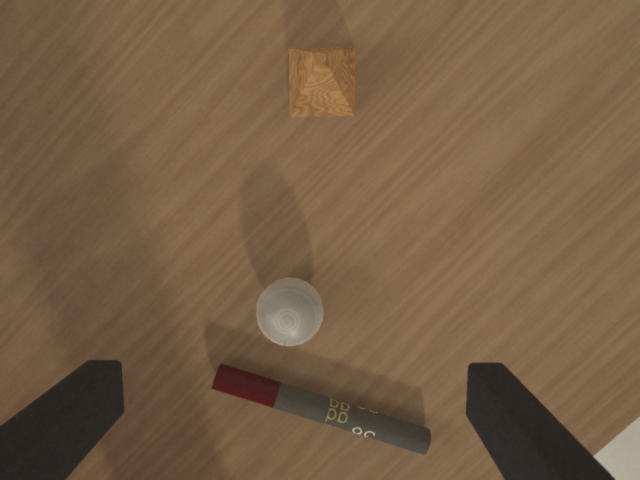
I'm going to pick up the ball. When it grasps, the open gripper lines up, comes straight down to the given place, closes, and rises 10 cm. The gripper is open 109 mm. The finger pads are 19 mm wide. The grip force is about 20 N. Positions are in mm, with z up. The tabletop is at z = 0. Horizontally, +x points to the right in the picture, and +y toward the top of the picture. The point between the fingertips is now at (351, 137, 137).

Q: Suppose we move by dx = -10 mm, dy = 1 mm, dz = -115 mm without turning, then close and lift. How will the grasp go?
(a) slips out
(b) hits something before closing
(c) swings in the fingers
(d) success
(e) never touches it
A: d
